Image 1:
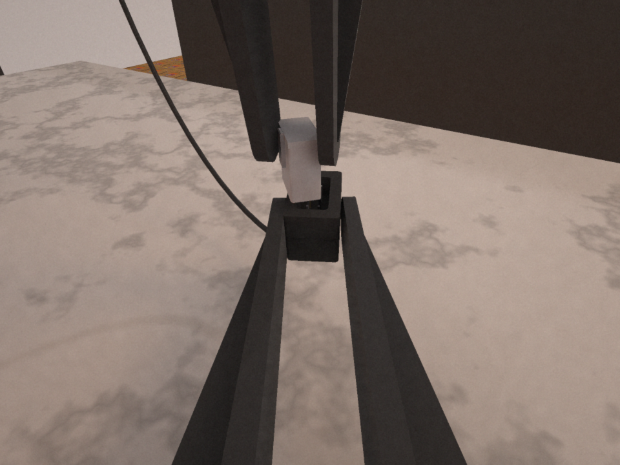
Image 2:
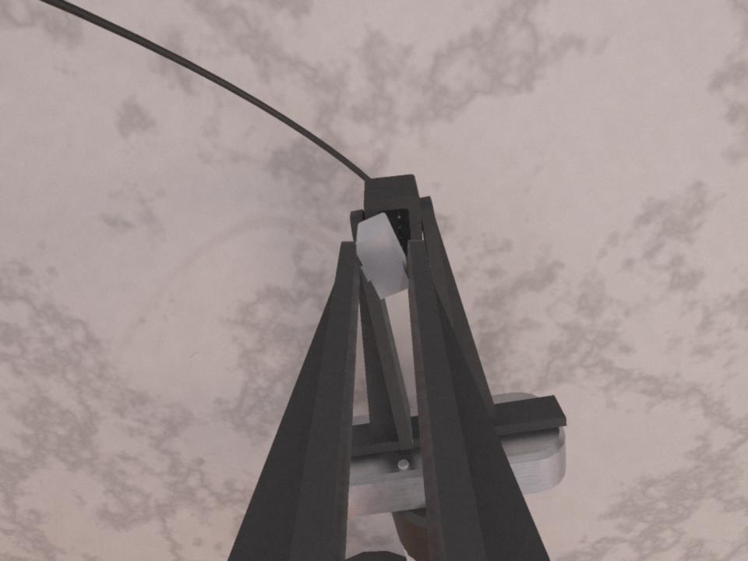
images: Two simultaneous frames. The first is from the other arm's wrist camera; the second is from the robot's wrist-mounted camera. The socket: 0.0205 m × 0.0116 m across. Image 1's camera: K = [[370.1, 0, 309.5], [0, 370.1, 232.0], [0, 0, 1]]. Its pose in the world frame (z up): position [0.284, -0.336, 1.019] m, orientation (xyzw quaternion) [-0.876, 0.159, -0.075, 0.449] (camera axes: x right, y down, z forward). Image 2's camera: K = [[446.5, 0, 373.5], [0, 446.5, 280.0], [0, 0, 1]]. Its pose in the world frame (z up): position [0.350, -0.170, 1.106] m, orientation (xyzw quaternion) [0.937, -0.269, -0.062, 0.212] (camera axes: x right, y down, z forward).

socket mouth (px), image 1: (314, 192)
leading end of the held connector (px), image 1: (300, 188)
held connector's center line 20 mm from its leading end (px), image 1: (299, 136)
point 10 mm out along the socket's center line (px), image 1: (313, 169)
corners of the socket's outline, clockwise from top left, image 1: (301, 176), (330, 177), (328, 210), (295, 208)
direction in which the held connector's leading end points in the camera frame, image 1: [0.01, 0.80, 0.60]
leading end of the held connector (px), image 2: (382, 241)
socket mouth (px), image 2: (394, 235)
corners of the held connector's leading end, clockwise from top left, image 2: (356, 223), (384, 211), (406, 257), (379, 268)
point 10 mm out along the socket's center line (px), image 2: (396, 247)
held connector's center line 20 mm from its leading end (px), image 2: (382, 263)
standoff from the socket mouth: 2.3 mm
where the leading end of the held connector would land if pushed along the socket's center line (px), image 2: (381, 238)
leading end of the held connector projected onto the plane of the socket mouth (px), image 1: (301, 193)
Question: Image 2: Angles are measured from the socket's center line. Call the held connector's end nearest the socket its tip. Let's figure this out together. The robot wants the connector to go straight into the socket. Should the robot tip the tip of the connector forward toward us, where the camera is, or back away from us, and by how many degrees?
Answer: Forward toward us, 6 degrees.
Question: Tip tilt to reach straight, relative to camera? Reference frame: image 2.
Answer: 6° toward the camera.
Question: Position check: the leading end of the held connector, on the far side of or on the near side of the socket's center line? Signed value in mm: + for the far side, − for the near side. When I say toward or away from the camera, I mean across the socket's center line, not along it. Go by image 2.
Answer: +0.9
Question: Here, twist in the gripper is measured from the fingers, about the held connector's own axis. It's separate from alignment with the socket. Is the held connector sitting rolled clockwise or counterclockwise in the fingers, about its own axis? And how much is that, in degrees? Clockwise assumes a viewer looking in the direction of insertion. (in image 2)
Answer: counterclockwise, 24°
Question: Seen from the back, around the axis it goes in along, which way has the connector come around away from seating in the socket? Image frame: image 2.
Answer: Counterclockwise
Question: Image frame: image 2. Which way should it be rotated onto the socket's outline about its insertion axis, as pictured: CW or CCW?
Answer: CW
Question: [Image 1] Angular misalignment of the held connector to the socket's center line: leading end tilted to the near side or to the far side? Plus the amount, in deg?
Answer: near side, 6°
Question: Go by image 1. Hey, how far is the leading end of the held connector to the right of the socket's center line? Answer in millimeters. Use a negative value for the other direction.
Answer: -5.0
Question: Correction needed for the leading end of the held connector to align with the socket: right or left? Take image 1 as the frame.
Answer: right
